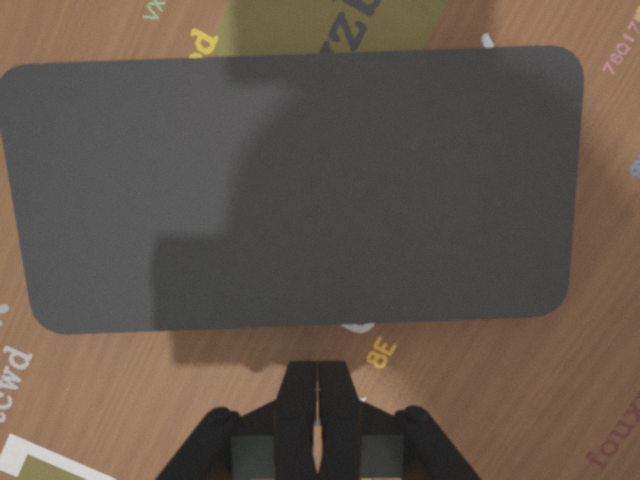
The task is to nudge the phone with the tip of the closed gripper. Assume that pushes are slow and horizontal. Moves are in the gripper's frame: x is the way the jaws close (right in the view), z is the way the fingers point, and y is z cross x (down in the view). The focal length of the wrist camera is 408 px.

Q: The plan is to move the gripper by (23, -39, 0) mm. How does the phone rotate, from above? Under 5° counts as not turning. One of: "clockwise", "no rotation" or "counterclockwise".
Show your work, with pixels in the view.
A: The push goes from (317, 377) to (400, 243).
In the view, it goes mostly up.
The center of mass is at (296, 197).
The push's line passes right of the center of mass.
Pushing up, right of the center of mass, turns it counterclockwise.
Answer: counterclockwise
